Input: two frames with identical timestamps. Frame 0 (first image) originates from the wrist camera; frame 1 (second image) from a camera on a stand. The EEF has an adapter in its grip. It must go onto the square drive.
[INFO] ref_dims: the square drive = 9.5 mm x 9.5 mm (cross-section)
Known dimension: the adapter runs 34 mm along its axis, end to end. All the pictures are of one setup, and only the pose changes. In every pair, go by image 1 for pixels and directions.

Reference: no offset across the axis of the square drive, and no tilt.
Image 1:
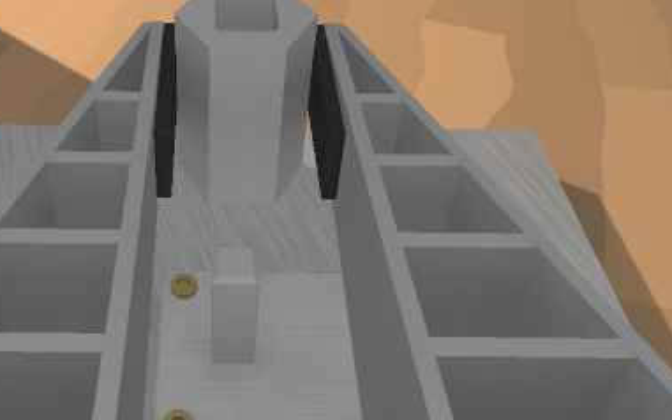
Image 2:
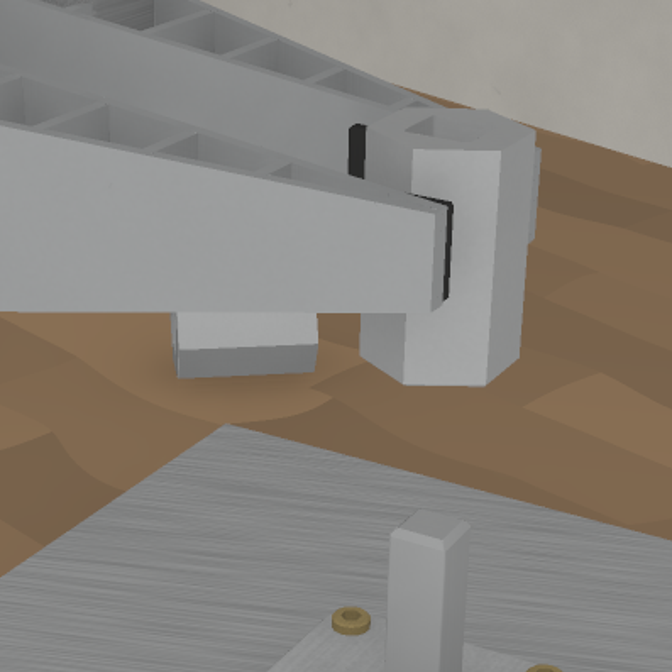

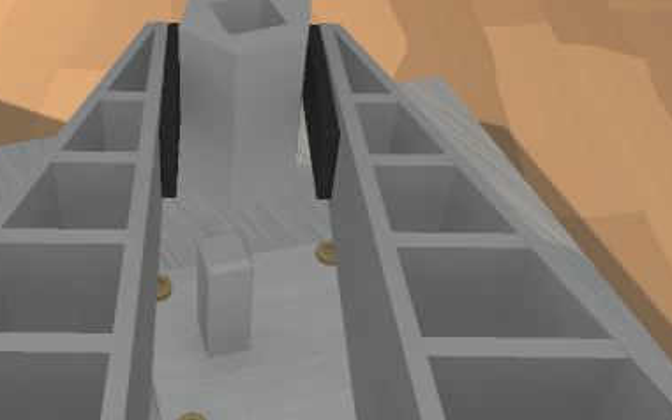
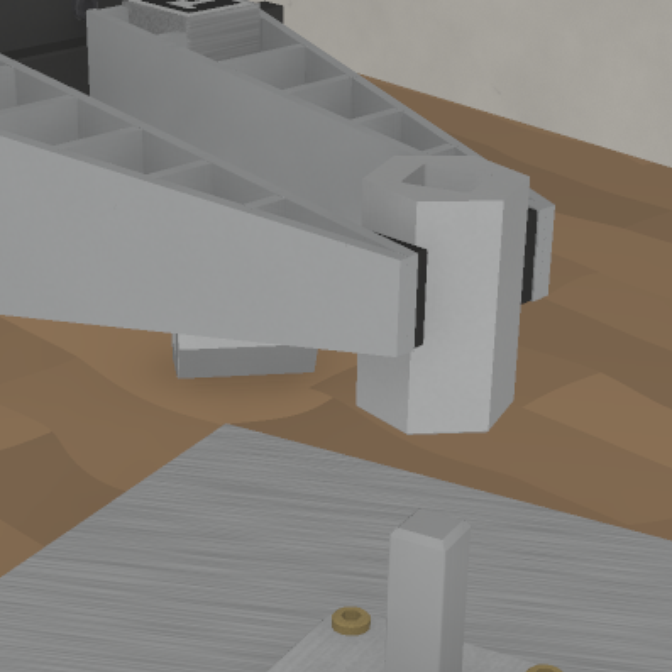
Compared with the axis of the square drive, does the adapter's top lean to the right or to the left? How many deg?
0 deg
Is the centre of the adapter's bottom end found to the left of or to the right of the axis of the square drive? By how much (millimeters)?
right, 2.3 mm
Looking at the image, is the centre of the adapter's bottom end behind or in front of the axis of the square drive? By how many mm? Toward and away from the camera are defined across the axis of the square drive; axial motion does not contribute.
behind, 1.7 mm
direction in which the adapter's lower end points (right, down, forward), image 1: [0.00, 0.81, 0.59]

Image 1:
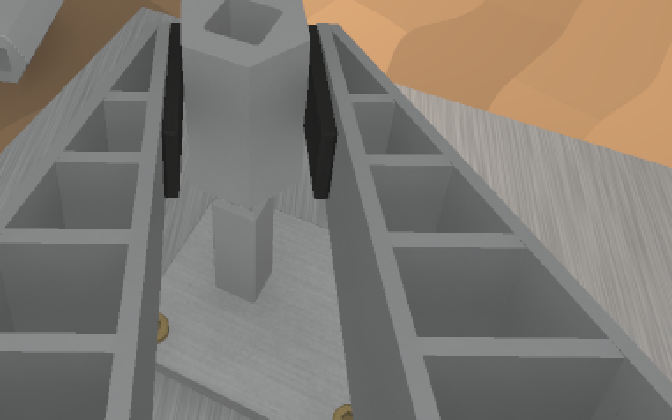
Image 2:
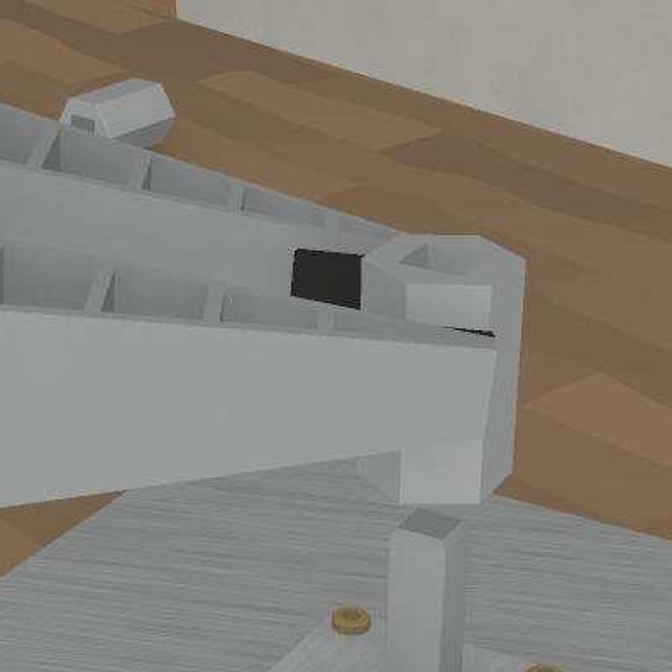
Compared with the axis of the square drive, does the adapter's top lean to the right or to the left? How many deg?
0 deg
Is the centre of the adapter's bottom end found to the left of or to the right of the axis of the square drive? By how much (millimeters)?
right, 0.1 mm
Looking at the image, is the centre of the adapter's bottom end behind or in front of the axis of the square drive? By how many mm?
behind, 0.2 mm
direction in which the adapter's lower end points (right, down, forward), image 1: [0.03, 0.76, 0.65]

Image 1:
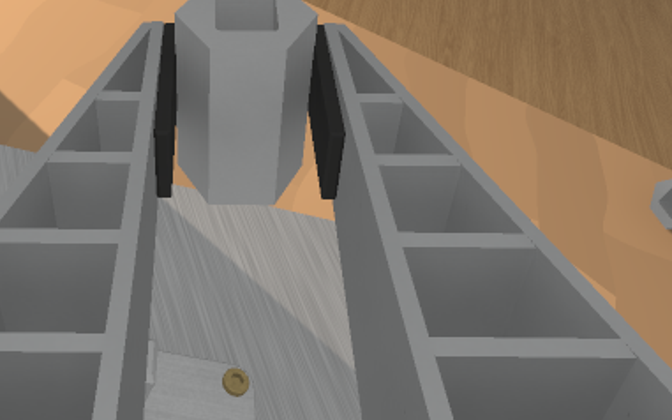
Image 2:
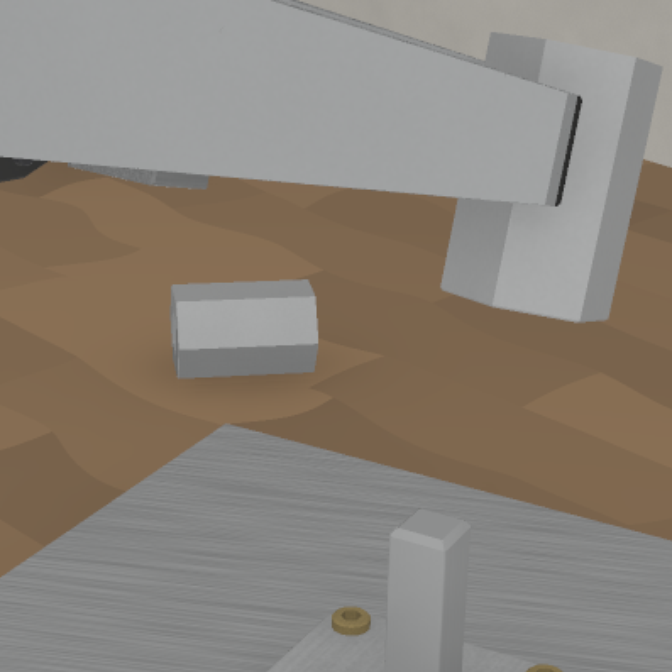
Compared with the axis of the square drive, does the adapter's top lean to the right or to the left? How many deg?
left, 17 deg
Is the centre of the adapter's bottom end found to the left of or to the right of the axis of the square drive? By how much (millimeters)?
right, 2.5 mm
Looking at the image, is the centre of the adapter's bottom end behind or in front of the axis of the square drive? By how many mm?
behind, 17.4 mm
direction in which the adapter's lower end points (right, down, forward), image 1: [0.00, 0.81, 0.59]

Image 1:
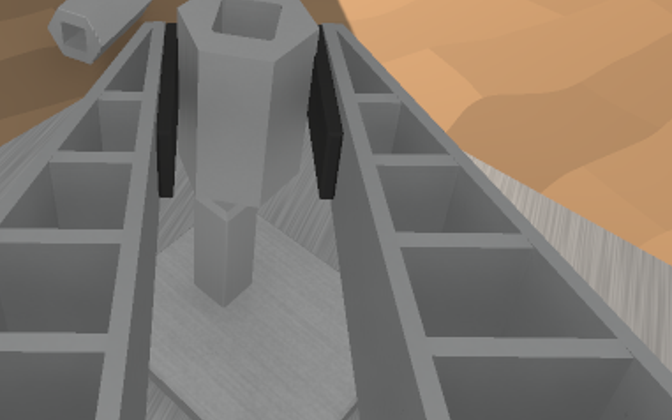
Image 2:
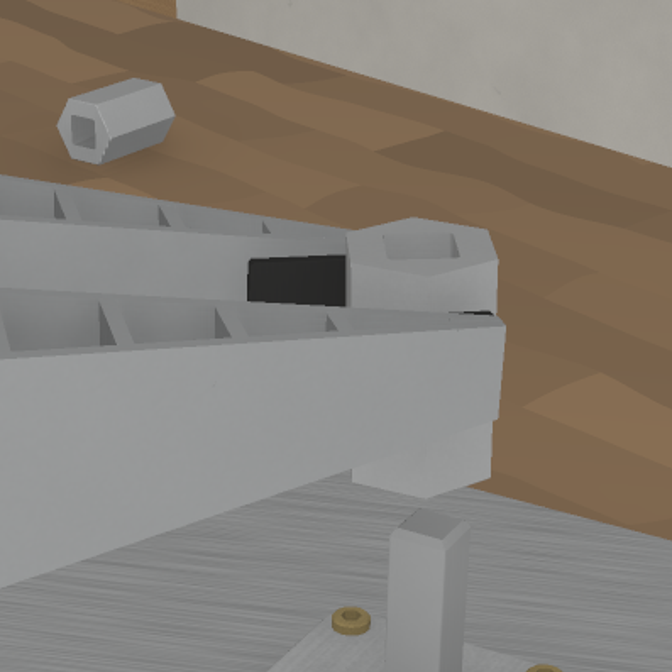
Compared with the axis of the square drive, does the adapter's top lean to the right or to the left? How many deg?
right, 1 deg
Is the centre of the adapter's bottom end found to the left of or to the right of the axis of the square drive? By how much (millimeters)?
right, 1.9 mm
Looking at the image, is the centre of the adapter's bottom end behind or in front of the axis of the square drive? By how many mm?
in front, 3.0 mm
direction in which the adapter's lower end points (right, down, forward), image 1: [-0.02, 0.77, 0.63]
